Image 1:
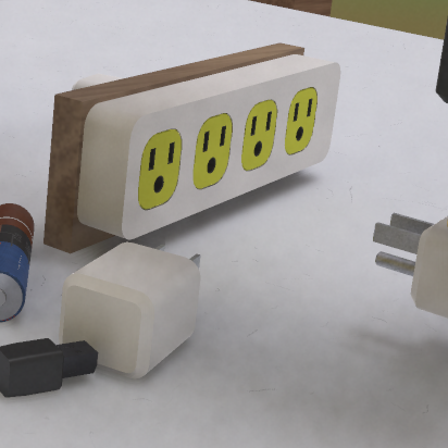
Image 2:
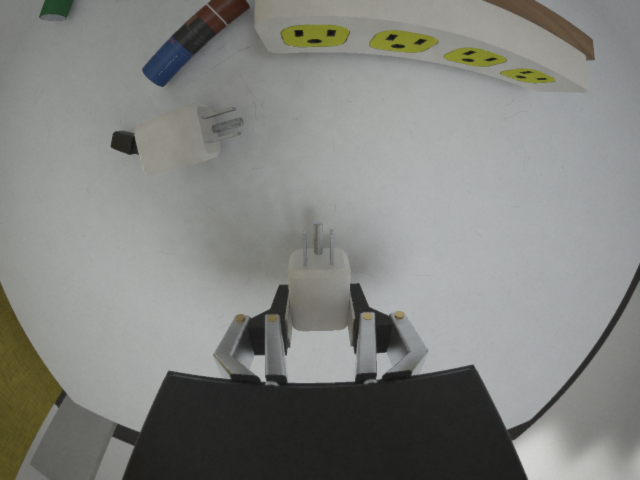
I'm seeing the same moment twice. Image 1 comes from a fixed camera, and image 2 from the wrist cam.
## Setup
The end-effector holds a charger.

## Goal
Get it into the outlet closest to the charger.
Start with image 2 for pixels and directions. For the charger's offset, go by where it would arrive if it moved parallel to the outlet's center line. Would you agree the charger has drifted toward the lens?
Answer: No
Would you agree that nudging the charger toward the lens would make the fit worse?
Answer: No
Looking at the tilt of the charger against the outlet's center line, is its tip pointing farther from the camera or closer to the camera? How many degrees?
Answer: 0°
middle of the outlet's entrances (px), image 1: (160, 169)
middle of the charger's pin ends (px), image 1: (380, 241)
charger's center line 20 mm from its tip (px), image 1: (440, 259)
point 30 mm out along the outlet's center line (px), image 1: (231, 190)
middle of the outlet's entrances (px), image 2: (314, 37)
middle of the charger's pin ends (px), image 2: (318, 227)
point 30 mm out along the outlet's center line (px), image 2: (315, 103)
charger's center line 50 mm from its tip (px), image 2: (319, 310)
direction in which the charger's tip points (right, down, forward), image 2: [-0.01, -0.91, -0.41]
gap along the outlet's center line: 86.1 mm
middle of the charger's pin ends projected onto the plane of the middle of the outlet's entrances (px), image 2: (314, 38)
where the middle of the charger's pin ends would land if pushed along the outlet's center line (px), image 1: (159, 175)
